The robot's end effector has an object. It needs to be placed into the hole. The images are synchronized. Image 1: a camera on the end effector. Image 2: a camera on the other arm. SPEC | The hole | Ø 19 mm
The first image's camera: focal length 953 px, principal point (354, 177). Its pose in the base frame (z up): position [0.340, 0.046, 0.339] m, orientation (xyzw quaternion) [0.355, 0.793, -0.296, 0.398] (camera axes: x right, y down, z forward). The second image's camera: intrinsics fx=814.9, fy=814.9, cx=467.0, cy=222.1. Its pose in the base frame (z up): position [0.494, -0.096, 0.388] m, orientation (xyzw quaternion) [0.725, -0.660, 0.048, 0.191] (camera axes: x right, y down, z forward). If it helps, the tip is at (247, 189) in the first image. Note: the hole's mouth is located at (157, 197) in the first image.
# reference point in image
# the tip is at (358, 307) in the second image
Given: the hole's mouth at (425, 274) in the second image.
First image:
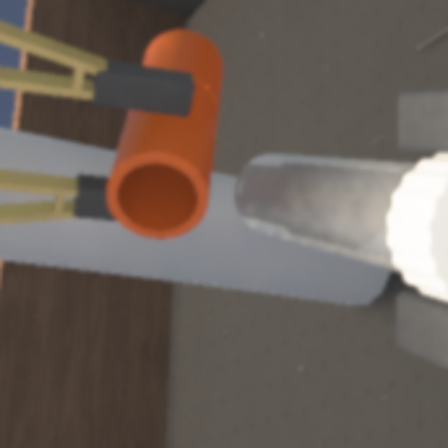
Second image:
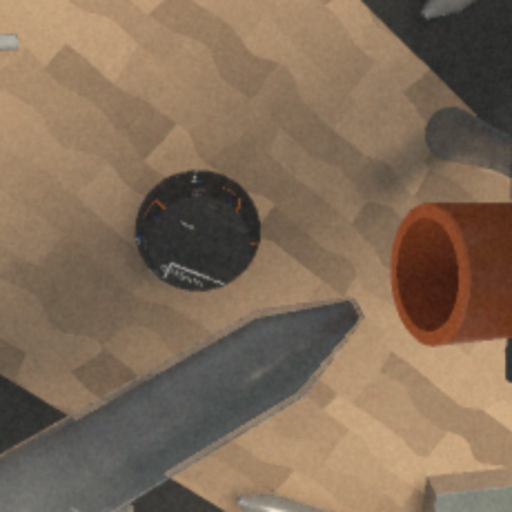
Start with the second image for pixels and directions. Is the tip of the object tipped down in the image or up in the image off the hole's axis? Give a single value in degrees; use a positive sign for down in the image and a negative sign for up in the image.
-27
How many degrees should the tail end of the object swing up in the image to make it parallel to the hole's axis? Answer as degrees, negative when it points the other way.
27
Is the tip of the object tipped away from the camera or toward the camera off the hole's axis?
Toward
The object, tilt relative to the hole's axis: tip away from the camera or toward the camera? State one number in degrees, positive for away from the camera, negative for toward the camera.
-22
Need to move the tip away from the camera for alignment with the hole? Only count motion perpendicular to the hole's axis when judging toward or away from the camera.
No
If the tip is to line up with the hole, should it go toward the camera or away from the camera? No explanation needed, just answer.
Toward
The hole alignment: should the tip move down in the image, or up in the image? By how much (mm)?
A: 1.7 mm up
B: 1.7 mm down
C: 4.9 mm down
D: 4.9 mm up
D
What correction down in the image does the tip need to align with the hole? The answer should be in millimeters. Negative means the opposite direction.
-4.9
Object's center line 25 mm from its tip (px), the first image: (288, 196)
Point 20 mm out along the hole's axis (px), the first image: (148, 244)
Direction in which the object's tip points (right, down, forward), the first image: [-0.45, -0.05, 0.89]
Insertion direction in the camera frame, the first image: [-0.08, -0.50, 0.86]
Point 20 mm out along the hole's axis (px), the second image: (315, 280)
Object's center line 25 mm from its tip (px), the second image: (236, 378)
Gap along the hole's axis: 1.7 mm
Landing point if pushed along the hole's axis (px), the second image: (366, 306)
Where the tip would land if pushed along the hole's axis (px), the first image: (247, 186)
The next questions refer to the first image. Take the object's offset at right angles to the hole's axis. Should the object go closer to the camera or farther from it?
Farther
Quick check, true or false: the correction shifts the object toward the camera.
False
